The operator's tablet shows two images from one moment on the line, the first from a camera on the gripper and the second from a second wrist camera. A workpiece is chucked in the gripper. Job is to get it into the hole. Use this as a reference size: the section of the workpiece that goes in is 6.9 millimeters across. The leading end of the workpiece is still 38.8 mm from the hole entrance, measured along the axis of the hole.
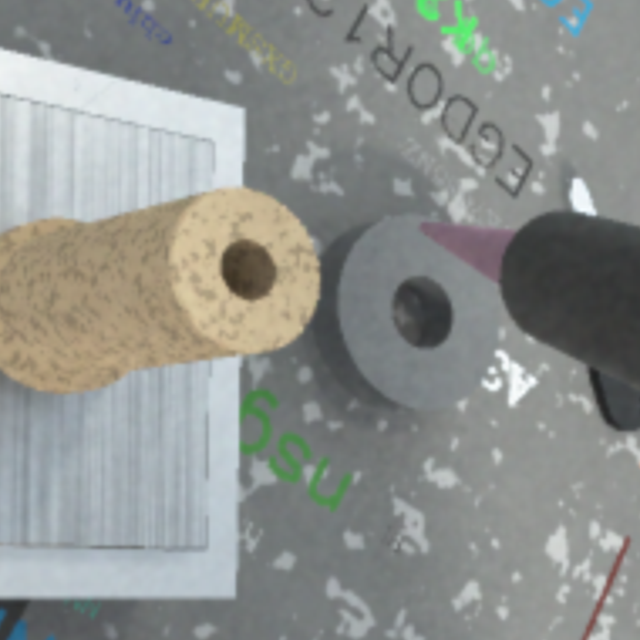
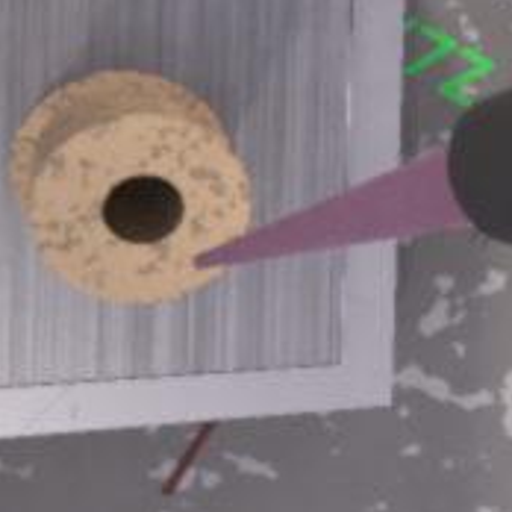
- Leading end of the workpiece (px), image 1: [426, 228]
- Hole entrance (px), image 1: [248, 270]
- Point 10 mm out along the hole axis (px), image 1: [294, 261]
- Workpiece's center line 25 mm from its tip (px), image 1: [493, 252]
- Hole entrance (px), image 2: [143, 209]
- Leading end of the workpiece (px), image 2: [200, 261]
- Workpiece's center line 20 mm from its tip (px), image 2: [323, 225]
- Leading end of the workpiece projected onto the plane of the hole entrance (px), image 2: [169, 208]
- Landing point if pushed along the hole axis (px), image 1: [230, 267]
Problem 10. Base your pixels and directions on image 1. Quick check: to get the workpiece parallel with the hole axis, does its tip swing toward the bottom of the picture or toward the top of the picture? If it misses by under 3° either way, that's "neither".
Down
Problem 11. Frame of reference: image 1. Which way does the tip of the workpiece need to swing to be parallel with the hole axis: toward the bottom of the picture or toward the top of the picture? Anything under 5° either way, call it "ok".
Down
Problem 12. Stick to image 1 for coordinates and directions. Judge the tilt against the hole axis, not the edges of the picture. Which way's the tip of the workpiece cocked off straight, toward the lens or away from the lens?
Away
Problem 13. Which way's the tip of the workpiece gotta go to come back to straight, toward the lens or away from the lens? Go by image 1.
Toward
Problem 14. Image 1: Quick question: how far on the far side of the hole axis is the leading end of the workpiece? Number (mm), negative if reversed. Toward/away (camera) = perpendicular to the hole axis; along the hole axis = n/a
-2.2
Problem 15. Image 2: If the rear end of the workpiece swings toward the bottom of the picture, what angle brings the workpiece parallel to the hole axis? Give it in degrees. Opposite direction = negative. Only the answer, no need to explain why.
14
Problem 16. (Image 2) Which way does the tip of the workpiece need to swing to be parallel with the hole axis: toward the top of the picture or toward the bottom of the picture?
Up
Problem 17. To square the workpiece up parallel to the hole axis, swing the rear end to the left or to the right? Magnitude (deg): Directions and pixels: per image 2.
21° left
